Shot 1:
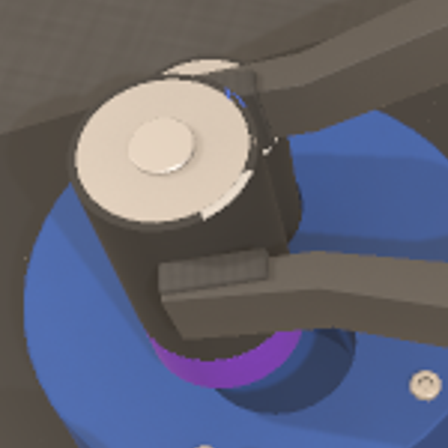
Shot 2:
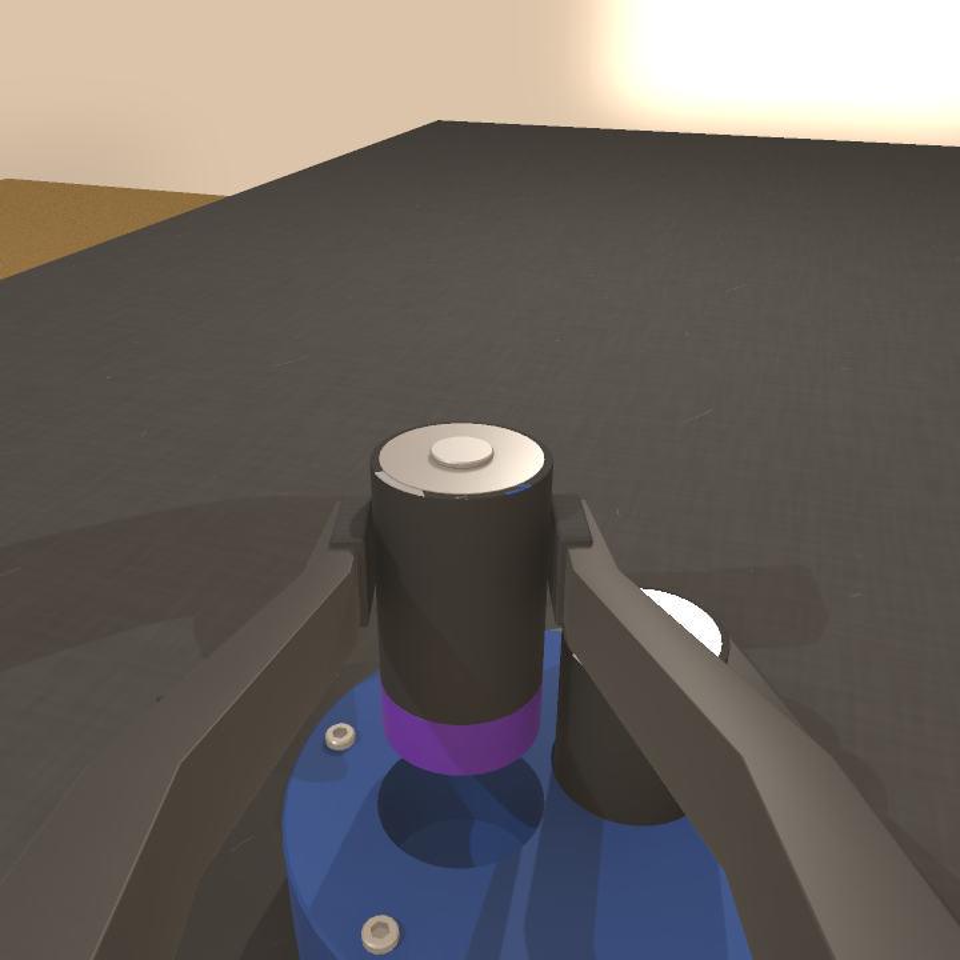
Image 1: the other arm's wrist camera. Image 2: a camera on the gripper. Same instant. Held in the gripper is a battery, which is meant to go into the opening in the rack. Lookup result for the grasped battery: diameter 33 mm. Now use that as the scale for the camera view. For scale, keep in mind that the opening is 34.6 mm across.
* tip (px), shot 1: (227, 319)
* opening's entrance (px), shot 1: (278, 343)
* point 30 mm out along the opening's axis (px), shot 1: (262, 274)
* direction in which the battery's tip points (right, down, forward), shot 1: [0.03, 0.44, 0.90]
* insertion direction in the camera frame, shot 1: [-0.01, 0.44, 0.90]
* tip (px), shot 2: (461, 719)
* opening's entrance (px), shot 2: (461, 798)
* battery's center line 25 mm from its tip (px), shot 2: (461, 620)
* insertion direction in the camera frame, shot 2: [0.00, 0.88, 0.48]
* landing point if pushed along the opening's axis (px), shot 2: (461, 763)
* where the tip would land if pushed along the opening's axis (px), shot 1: (235, 347)
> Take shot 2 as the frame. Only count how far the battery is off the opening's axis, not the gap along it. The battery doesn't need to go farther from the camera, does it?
No, it doesn't.
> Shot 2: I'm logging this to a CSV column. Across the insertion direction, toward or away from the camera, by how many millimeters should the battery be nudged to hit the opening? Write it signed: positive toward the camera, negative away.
9
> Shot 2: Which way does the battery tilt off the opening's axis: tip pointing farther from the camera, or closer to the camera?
closer
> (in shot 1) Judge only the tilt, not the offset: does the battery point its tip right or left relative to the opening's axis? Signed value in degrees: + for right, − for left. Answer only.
2
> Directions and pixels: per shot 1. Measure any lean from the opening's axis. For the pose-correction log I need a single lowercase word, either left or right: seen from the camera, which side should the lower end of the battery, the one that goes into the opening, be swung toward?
left
